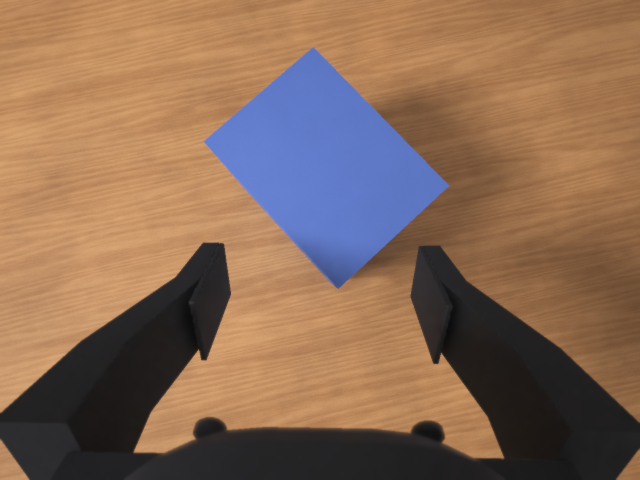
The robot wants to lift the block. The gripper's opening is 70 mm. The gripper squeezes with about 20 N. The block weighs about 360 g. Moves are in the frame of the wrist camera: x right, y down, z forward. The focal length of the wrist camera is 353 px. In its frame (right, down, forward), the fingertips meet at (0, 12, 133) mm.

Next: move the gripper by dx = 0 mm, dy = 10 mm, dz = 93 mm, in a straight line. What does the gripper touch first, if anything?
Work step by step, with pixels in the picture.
Path of the gripper's tip: (320, 270) to (320, 273)
Height above the table: 87 mm to -6 mm
After 82 mm, a finger hits the table at (380, 289).
Answer: The table

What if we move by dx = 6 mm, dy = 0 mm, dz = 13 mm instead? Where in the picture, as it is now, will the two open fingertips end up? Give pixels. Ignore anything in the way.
(250, 266) and (419, 269)

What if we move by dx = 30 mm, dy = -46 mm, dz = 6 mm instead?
(307, 150) and (485, 152)

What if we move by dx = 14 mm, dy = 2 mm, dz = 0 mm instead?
(265, 274) and (451, 277)

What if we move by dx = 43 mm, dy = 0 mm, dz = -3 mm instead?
(341, 270) and (532, 272)
